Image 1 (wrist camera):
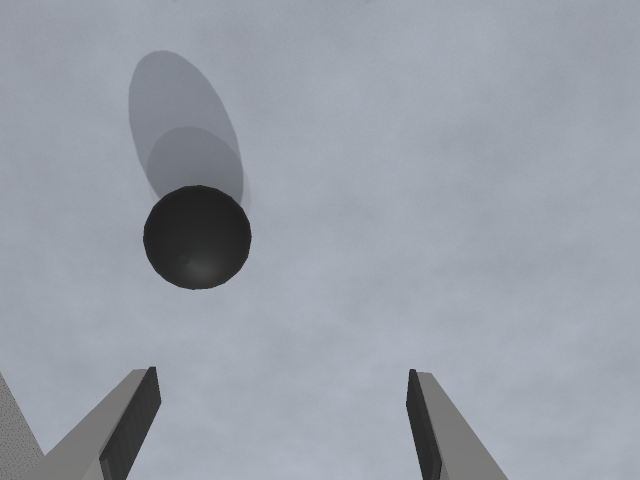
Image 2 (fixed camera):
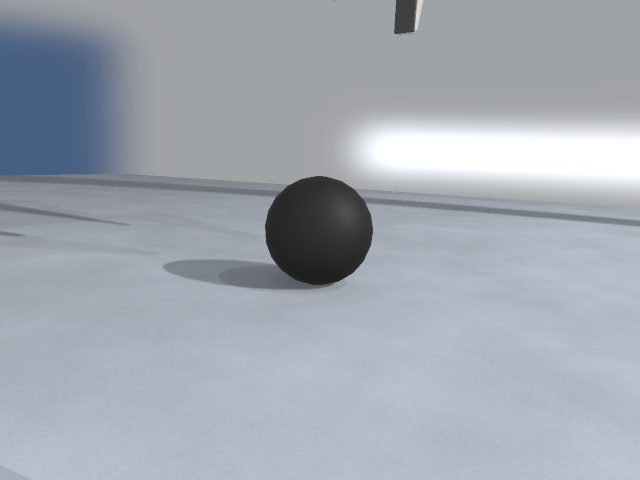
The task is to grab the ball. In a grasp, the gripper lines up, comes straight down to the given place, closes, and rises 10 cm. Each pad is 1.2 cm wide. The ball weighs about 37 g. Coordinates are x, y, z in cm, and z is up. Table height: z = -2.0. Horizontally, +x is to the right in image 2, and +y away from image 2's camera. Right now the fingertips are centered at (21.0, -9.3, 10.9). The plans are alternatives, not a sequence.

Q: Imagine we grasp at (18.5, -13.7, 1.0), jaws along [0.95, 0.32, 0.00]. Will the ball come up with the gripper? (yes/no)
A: yes

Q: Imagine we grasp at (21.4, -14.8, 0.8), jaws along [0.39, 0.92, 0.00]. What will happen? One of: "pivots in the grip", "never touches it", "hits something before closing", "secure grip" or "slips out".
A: never touches it

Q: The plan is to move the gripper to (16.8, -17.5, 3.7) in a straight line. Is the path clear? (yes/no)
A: yes

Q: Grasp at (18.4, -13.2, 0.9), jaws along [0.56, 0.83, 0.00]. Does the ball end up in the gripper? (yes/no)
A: yes
